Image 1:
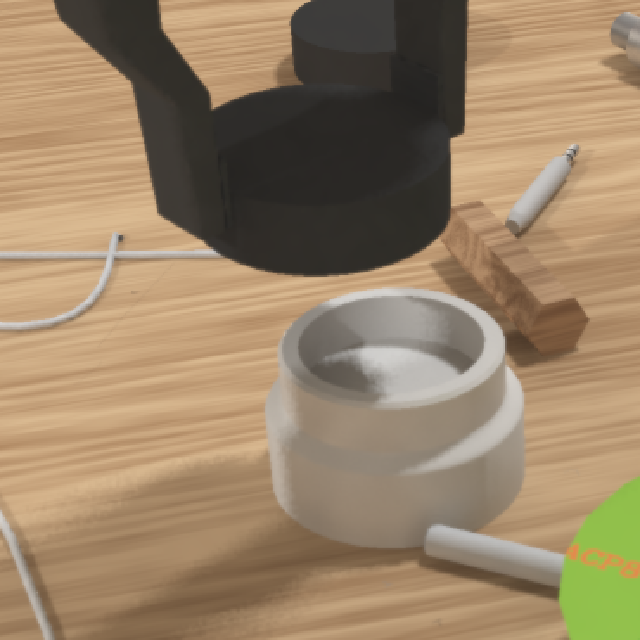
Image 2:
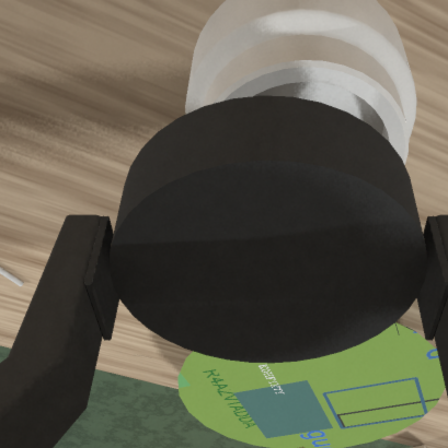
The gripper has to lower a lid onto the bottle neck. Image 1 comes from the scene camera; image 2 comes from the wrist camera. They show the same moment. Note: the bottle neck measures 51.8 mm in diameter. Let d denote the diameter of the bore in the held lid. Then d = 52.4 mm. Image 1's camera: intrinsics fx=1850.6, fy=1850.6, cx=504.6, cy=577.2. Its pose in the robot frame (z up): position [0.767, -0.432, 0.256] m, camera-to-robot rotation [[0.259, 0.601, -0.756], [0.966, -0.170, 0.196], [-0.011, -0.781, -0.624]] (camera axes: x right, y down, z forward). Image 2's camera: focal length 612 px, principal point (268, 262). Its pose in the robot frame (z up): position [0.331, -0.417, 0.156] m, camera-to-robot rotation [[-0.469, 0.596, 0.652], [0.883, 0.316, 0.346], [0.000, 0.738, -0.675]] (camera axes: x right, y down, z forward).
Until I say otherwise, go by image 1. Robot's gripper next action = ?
Move the lid 13 mm to the right and 3 mm toward the viewer. Then guide it straight on.
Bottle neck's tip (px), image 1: (391, 342)
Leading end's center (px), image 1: (322, 210)
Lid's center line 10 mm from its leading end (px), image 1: (319, 168)
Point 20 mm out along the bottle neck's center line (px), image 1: (387, 264)
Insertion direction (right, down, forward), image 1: [0.01, 0.78, 0.62]
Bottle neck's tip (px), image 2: (302, 158)
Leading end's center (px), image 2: (268, 216)
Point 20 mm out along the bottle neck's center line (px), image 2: (306, 214)
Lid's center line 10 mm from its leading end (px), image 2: (268, 254)
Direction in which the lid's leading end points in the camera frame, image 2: [0.00, -0.76, 0.65]
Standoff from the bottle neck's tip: 32 mm
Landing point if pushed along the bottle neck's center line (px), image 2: (268, 121)
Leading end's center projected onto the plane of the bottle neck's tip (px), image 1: (332, 338)
